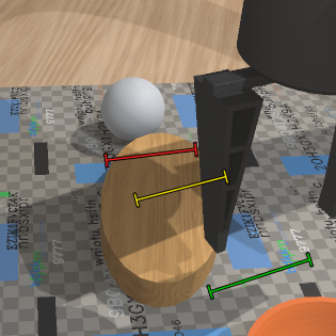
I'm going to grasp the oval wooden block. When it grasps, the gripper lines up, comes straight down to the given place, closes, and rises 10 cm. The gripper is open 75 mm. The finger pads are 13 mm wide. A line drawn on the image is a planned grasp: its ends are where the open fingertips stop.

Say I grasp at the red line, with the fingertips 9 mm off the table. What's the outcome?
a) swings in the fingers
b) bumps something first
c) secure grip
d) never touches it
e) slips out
e
